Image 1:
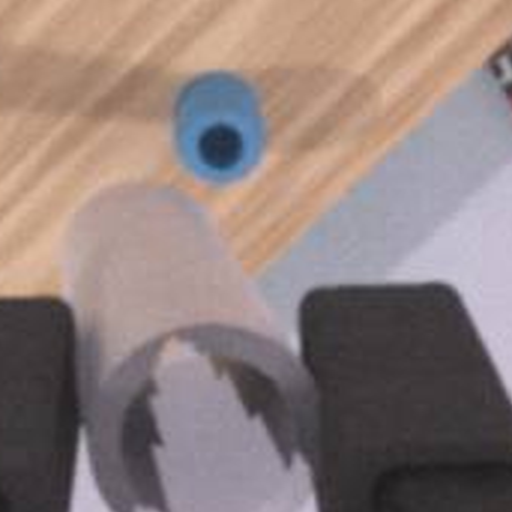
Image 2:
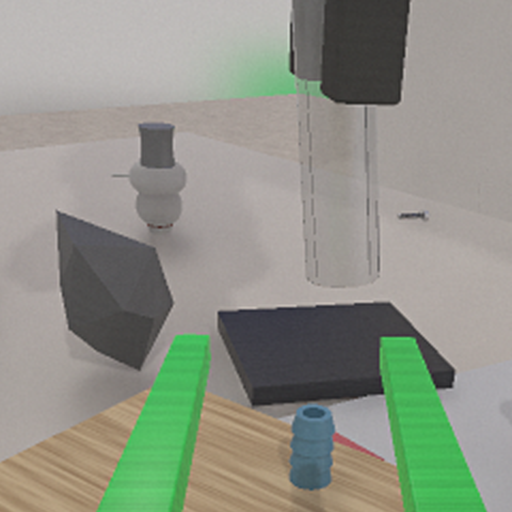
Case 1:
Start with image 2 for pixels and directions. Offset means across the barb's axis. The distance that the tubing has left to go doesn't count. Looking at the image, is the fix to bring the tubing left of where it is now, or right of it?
The fix is to bring it left.

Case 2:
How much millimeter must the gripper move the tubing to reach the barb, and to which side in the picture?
3.4 mm to the left

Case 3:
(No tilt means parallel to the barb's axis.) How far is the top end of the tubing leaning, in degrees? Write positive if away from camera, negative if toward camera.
+4°

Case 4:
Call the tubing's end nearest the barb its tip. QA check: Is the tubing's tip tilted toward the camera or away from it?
The tip is tilted 4° toward the camera.

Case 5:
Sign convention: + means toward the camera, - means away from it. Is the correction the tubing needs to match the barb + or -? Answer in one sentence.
The correction is -.

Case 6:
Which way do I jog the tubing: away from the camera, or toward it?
away

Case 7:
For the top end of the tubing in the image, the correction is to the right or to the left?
right
